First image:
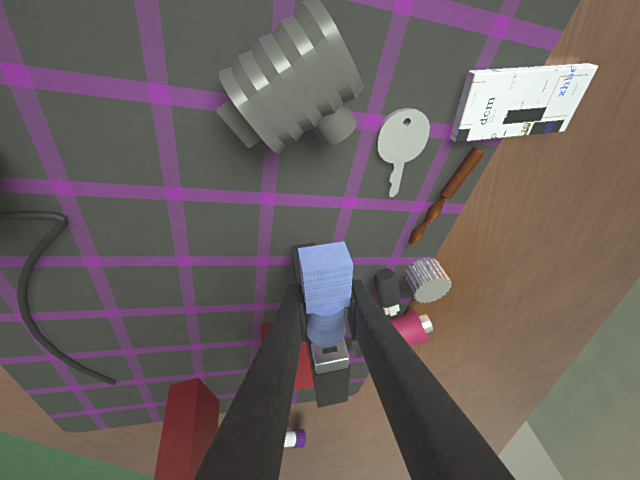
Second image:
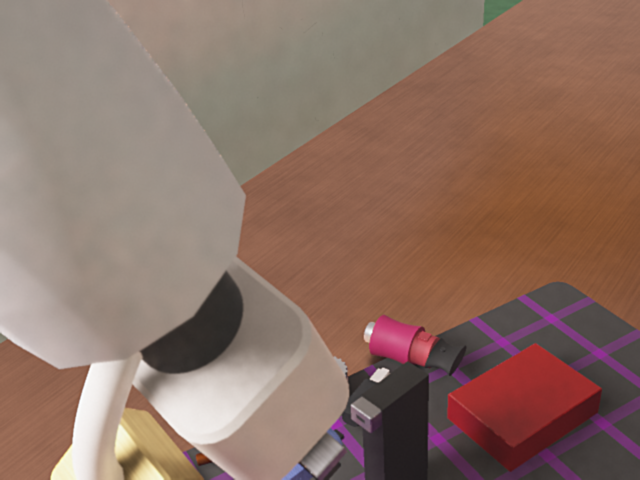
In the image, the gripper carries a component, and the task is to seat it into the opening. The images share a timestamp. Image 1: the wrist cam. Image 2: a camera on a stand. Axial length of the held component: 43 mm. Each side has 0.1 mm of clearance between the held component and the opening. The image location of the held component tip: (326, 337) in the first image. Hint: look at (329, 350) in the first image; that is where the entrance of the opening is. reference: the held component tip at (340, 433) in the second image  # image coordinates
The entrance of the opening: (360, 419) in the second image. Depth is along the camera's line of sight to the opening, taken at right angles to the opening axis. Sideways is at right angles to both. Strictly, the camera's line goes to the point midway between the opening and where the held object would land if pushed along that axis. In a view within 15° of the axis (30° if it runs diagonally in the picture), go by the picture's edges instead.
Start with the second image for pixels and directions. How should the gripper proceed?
Move the component 3.8 mm farther from the camera. Then push it straight in.
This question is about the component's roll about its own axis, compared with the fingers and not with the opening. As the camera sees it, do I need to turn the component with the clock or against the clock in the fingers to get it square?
with
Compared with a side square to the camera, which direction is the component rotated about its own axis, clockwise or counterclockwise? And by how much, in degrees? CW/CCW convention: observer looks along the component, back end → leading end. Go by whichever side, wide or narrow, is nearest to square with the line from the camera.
Unclear from this view: probably between 21° counterclockwise and 58° counterclockwise. A closer look or another angle would help.
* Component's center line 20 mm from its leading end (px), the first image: (325, 305)
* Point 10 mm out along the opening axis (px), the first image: (329, 337)
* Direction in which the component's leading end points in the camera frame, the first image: [0.02, 0.74, 0.67]
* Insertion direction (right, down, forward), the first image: [0.02, 0.74, 0.67]
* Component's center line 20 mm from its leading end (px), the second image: (310, 455)
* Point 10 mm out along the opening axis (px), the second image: (346, 429)
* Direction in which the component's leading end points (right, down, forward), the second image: [0.73, -0.40, 0.55]
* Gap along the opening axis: 16.0 mm
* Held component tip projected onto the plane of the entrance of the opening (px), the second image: (362, 416)
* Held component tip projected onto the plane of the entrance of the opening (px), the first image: (327, 358)
